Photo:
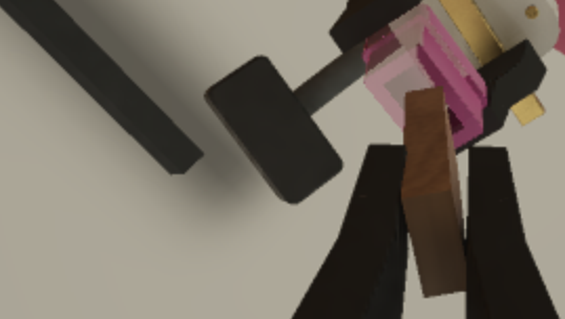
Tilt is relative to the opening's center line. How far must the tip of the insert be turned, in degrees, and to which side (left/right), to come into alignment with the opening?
2 degrees, right
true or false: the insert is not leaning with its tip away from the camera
false
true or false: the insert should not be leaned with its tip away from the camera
true
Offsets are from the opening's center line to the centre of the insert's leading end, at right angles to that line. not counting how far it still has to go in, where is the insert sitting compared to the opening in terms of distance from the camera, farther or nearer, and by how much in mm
nearer, 3.5 mm
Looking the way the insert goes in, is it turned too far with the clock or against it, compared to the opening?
With it
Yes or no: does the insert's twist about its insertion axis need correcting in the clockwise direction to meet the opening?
No
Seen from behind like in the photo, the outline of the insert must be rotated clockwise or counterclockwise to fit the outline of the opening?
counterclockwise
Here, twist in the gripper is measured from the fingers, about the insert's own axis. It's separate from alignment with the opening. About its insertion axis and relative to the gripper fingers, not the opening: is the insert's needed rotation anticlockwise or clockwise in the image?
clockwise
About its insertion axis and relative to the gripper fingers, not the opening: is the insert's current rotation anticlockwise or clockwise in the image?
anticlockwise
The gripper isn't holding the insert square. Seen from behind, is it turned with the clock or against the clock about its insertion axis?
It's turned against the clock.
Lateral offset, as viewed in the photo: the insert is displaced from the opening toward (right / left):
Right
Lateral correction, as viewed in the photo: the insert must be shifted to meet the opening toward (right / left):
Left
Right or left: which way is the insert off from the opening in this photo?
It's off to the right.
